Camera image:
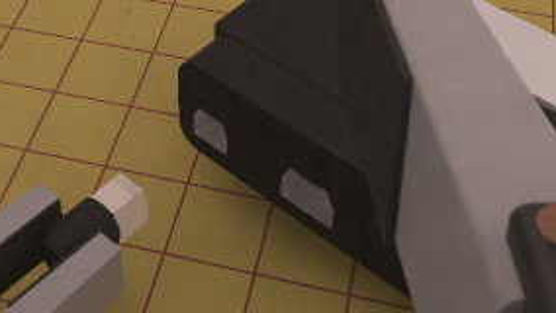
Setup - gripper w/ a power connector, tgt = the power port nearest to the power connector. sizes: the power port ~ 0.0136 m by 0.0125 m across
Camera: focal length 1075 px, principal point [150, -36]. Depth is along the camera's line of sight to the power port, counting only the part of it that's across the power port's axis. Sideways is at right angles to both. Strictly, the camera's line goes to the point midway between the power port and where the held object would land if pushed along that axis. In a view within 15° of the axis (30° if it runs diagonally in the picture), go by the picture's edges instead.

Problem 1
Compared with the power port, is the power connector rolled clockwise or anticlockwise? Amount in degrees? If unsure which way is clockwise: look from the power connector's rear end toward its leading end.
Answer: 1 degree anticlockwise

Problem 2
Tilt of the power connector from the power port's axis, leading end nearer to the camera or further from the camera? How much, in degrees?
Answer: 0 degrees
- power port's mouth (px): [210, 130]
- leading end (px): [132, 194]
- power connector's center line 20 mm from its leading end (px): [82, 236]
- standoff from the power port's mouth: 34 mm
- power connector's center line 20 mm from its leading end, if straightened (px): [81, 235]
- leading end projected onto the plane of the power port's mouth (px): [210, 130]
